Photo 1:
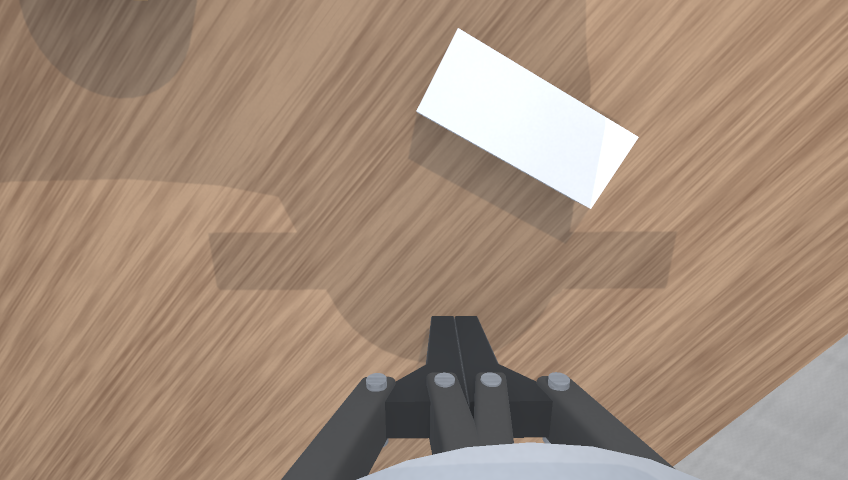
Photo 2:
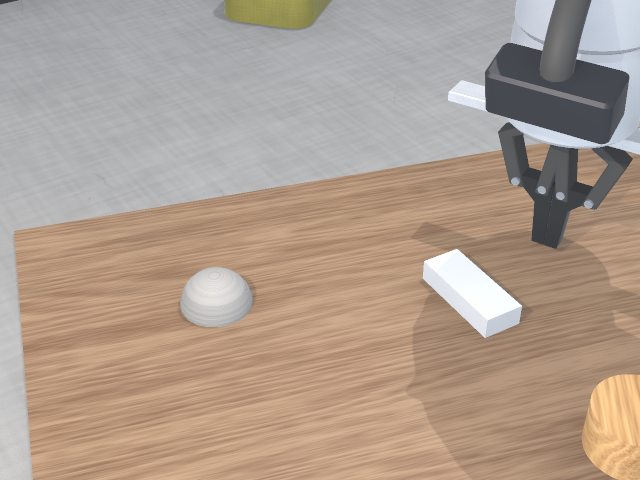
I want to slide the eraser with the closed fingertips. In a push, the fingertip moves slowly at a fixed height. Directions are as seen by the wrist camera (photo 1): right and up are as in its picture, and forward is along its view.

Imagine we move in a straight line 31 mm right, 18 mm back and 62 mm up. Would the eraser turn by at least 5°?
Yes

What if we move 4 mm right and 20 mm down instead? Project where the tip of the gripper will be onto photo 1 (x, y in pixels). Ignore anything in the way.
(466, 392)

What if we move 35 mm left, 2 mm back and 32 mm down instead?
(340, 434)

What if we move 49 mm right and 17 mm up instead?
(611, 275)
